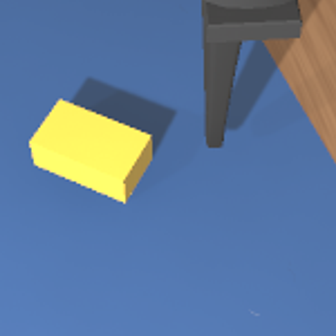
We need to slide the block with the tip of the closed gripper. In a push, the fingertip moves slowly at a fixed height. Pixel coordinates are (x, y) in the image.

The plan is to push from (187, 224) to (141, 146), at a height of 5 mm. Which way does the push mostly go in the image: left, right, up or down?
up

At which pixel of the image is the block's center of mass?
(92, 150)

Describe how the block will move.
It slides, and turns counterclockwise by about 25° (seen from above).
